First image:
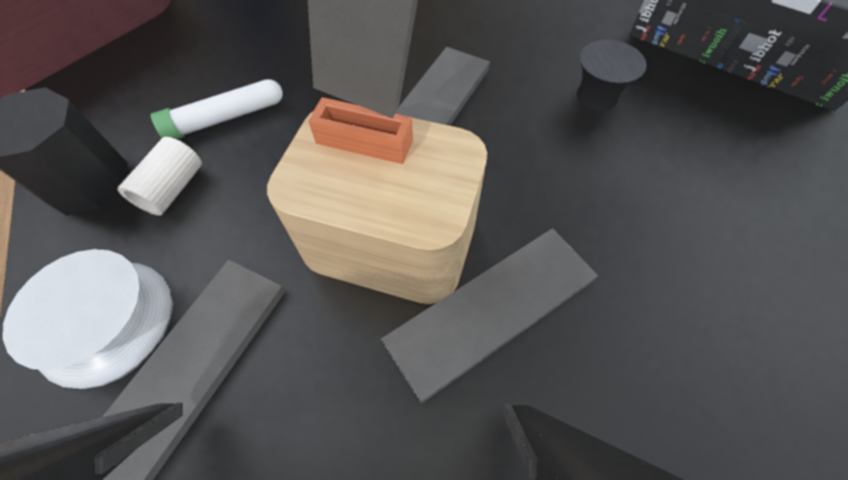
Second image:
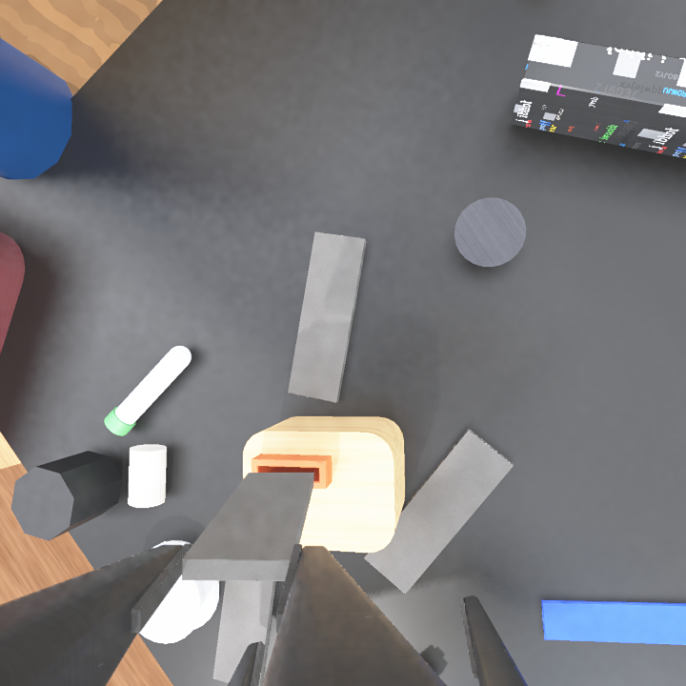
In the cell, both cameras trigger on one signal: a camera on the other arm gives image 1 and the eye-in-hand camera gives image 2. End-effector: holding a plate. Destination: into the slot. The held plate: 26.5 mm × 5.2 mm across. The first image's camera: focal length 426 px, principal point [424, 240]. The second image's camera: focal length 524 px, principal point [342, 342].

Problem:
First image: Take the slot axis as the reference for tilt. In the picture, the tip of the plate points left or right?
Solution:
left
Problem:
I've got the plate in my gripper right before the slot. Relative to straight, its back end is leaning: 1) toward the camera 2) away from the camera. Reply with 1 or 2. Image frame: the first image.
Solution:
1
